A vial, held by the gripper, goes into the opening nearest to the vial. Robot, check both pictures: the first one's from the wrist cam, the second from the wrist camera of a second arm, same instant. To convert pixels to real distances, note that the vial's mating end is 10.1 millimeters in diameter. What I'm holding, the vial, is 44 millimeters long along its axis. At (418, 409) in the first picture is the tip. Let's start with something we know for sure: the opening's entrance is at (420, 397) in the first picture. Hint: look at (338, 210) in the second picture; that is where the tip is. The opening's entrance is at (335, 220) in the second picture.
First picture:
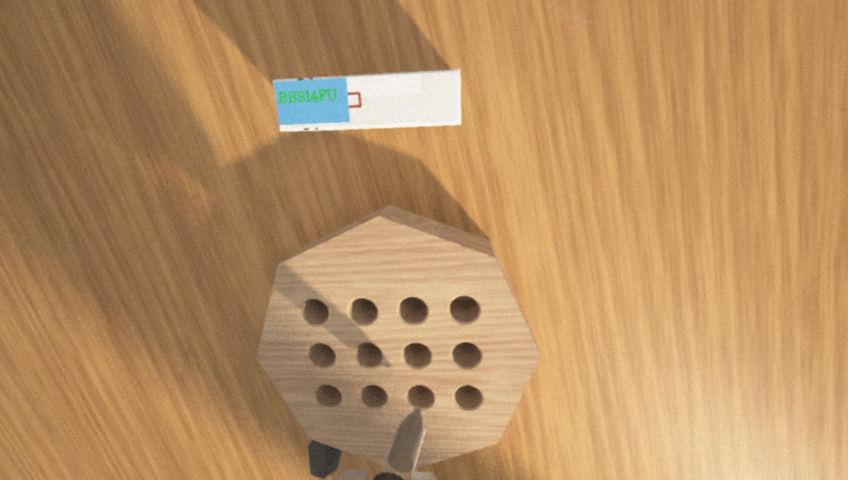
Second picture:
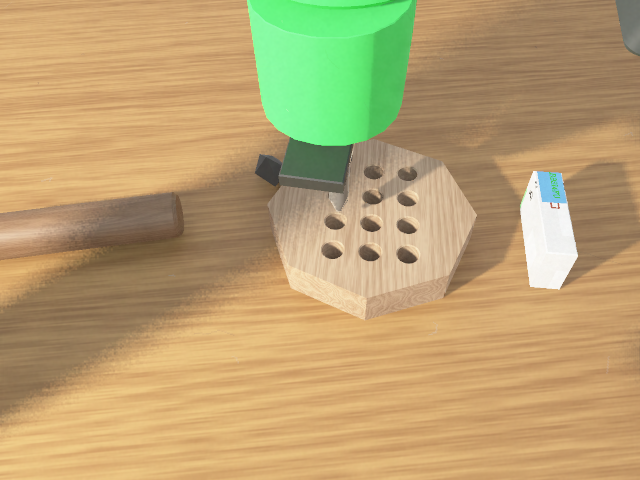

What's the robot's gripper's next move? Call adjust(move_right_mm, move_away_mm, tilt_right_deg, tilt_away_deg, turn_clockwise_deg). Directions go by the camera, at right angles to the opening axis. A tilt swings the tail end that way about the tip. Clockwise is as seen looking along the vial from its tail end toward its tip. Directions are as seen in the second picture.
adjust(-1.8, 0.5, 0, -7, 0)
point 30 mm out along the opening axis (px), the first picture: (410, 458)
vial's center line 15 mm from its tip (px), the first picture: (408, 439)
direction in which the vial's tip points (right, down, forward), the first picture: [0.22, -0.29, 0.93]
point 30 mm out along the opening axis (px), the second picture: (335, 182)
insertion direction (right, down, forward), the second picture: [0.02, 0.62, 0.79]
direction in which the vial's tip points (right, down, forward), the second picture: [0.02, 0.71, 0.70]
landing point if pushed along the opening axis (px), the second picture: (338, 221)
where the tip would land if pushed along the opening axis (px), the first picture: (420, 393)
